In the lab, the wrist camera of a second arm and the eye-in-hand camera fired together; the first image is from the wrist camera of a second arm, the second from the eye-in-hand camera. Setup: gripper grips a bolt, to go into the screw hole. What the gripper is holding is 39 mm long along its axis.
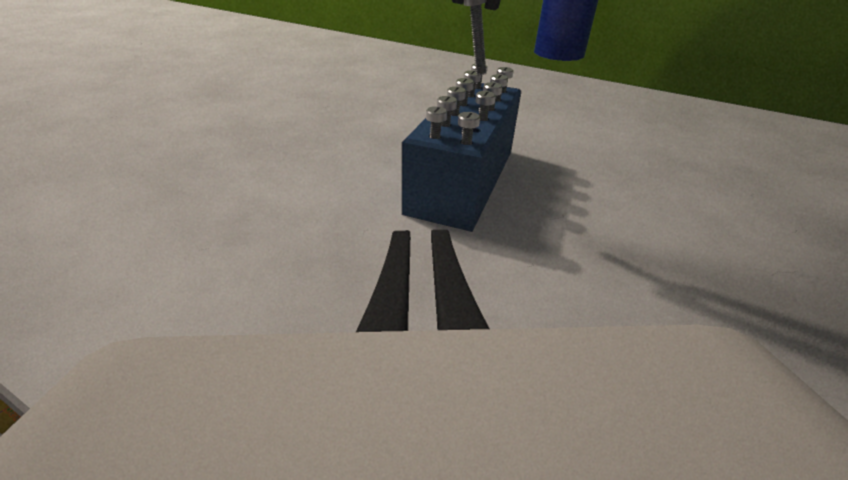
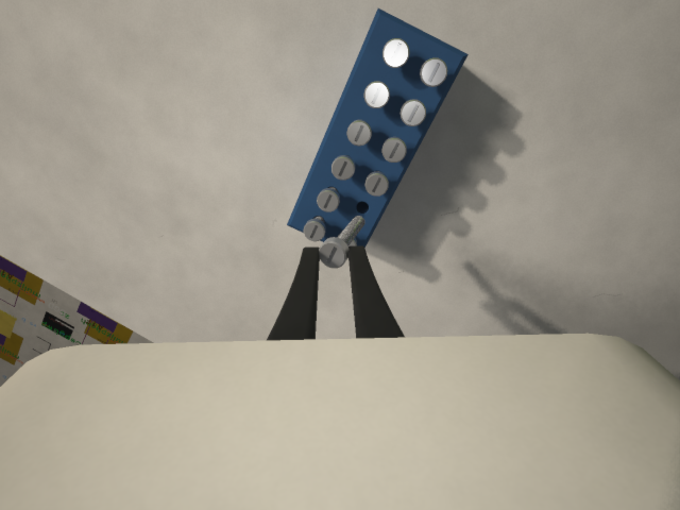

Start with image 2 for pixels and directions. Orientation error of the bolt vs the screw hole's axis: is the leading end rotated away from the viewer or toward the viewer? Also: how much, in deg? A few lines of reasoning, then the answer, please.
Leading end at (359, 221)
30 mm back along its center line: (339, 246)
If it were straight, that would be at (353, 246)
The difference has a component of 3.0 px away from the viewer
At about 2.29 px/mm, that's 3.0 / 2.29 = 1.3 mm
Its back end leans asin(1.3 / 30) = 2° that way, so its leading end points toward the viewer
Answer: 2° toward
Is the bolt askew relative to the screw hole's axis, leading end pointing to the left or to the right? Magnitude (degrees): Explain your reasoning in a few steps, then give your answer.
Leading end at (359, 221)
30 mm back along its center line: (339, 246)
If it were straight, that would be at (353, 246)
The difference has a component of 14.3 px to the left
At about 2.5 px/mm, that's 14.3 / 2.5 = 5.7 mm
Its back end leans asin(5.7 / 30) = 11° that way, so its leading end points to the right
Answer: 11° right
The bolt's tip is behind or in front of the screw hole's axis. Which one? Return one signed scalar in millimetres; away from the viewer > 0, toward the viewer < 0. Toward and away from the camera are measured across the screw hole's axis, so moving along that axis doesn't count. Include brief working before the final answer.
Image 2: leading end at (359, 221), screw hole at (362, 207)
Image 1: leading end at (481, 73), screw hole at (475, 129)
Let g be the gap along the axis, d the offset away from image 2's camera, and s the offset to the right in image 2
s ≈ -0.2 mm
In image 2 it looks 6.4 mm out along the axis: 0.31 g + 0.95 d = 6.4
In image 1 it looks 29.9 mm out along the axis: 0.92 g - 0.39 d + 0.01 s = 29.9
Solving: g = 31.1 mm, d = -3.4 mm
Answer: -3.4
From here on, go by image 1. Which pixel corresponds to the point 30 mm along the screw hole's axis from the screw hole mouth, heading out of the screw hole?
(481, 77)
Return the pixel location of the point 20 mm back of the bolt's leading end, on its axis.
(477, 34)
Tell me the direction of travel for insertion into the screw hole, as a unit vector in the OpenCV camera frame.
[-0.04, 0.79, 0.61]
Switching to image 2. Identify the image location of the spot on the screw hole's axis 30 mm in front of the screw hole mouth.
(358, 227)
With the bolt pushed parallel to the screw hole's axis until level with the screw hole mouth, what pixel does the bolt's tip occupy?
(363, 201)
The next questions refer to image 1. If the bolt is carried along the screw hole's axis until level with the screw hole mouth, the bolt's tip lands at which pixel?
(474, 127)
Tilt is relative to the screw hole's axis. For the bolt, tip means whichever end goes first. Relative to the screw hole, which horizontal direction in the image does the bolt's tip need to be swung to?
Left
